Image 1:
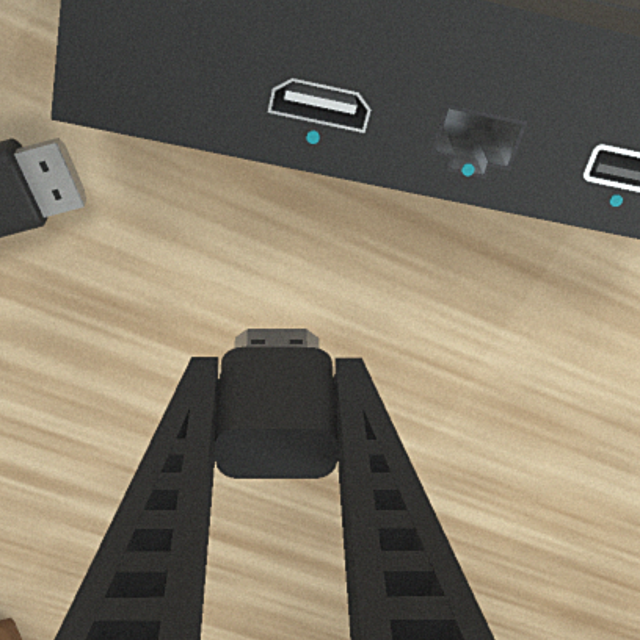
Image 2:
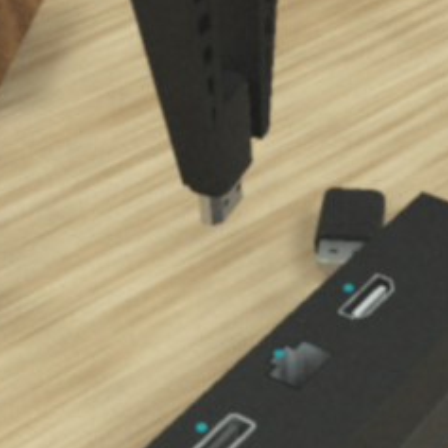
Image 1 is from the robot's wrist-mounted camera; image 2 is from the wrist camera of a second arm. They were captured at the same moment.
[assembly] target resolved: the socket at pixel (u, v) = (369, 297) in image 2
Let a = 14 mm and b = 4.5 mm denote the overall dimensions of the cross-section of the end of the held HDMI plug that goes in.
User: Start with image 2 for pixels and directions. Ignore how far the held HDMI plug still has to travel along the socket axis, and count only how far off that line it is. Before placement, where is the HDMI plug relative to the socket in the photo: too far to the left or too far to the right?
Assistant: It's too far to the left.
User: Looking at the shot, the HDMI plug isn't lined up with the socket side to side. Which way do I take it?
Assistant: Right
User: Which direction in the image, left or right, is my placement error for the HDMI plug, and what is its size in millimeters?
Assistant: Left, 30.8 mm
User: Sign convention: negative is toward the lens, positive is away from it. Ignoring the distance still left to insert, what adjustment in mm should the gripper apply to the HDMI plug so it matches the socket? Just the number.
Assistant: -22.1
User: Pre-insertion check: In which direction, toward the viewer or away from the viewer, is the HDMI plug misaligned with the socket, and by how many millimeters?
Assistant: Away from the viewer, 22.1 mm
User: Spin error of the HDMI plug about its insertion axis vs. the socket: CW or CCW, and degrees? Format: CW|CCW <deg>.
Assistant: CCW 12
